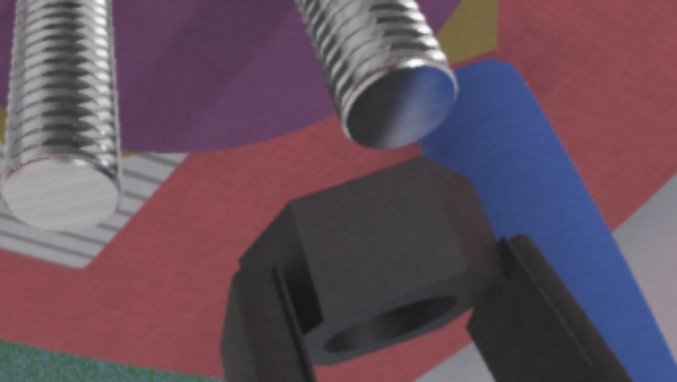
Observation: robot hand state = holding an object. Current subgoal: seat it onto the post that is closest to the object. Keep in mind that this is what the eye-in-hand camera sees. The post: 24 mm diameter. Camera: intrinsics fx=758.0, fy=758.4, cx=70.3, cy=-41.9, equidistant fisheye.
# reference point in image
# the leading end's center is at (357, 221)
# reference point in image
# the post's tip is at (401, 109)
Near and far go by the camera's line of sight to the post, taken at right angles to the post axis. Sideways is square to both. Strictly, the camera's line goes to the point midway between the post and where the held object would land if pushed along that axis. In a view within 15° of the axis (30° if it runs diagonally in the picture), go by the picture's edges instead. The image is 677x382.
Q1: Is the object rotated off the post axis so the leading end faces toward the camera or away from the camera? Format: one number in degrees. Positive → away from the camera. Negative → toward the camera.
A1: -13
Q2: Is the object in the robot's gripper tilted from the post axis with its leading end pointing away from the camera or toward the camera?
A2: toward
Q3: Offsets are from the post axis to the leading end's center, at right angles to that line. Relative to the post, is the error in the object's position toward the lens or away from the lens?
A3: Away from the lens
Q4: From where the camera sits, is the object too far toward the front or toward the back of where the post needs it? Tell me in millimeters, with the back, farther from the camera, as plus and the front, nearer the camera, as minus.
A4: +5.4 mm
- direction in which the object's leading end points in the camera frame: [-0.12, -0.70, 0.70]
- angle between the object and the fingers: 27°
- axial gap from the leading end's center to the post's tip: 15.7 mm
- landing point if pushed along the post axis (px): (336, 155)
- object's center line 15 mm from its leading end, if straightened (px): (378, 291)
